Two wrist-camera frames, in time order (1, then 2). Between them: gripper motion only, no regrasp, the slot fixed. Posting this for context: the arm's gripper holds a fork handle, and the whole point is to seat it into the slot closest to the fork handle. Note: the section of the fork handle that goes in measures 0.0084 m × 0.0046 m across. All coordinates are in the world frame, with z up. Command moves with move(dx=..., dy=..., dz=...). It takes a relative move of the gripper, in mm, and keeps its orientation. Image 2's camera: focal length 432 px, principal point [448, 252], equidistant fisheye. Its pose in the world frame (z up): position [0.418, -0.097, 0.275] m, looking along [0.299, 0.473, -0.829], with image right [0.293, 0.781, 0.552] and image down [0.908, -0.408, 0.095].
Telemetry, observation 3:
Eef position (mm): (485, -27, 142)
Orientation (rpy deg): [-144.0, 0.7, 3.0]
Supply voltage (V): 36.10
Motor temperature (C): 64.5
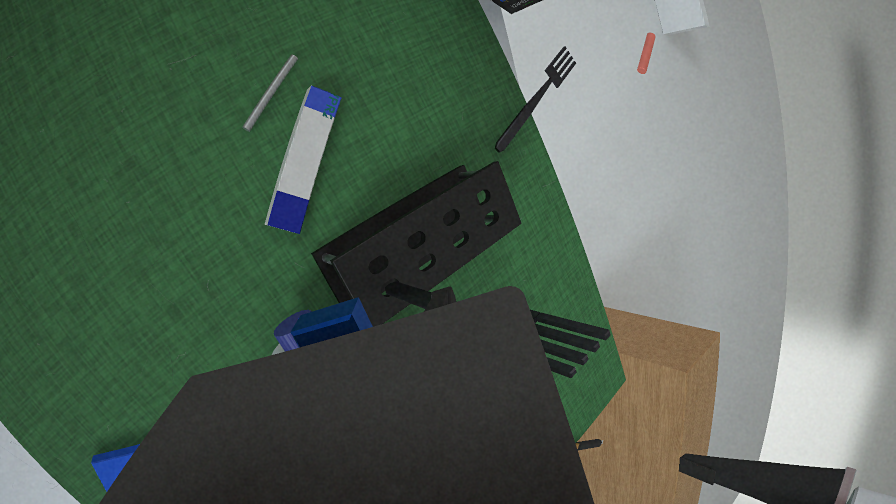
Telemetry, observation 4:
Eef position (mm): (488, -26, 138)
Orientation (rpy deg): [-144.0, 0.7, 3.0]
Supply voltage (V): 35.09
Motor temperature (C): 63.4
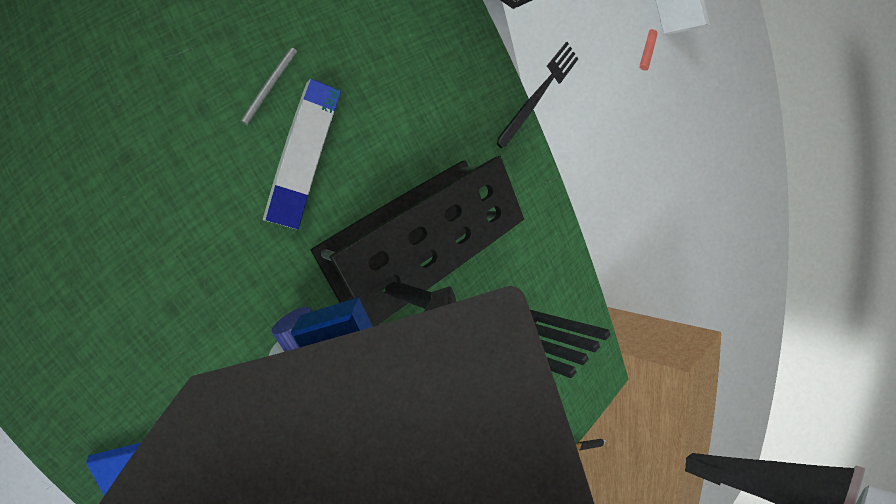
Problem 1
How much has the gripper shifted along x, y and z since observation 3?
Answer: (3, 1, -4)

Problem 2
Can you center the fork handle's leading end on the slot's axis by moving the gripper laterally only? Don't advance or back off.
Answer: move(dx=0, dy=2, dz=0)

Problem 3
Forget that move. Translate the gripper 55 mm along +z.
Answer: move(dx=0, dy=0, dz=55)
